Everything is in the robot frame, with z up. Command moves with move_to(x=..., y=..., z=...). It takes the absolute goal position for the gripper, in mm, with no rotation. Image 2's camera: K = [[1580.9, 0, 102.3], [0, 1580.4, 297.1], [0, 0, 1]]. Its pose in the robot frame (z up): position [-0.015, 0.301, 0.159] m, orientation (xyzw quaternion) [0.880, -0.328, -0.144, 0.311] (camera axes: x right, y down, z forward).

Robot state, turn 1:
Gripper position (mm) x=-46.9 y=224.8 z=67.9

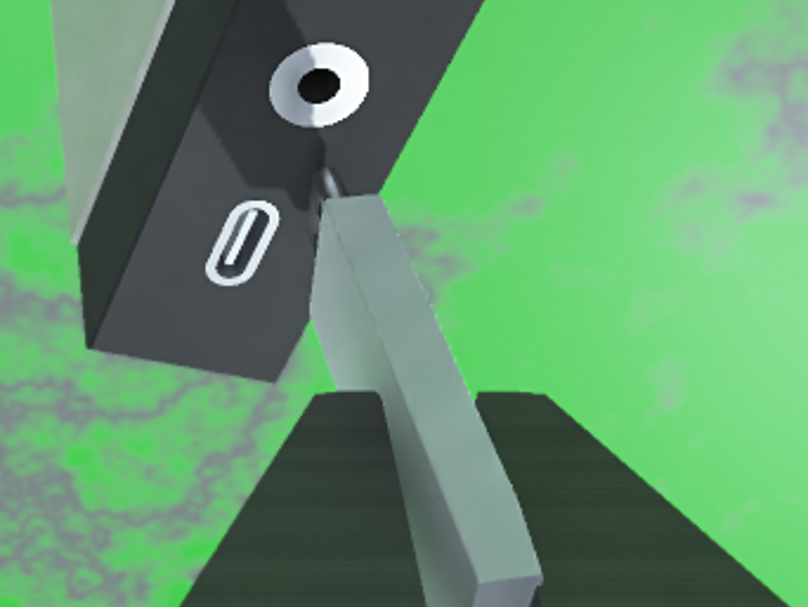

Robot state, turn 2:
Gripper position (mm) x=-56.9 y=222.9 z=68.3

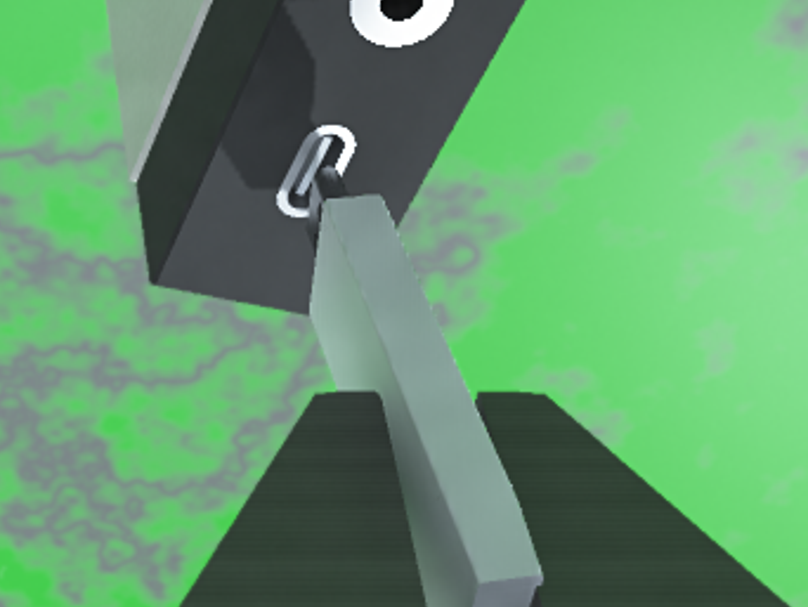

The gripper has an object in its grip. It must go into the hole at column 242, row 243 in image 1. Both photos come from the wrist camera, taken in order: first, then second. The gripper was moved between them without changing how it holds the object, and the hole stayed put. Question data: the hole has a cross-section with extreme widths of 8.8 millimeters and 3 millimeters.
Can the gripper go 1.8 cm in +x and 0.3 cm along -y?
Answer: move_to(x=-38.9, y=219.9, z=68.3)
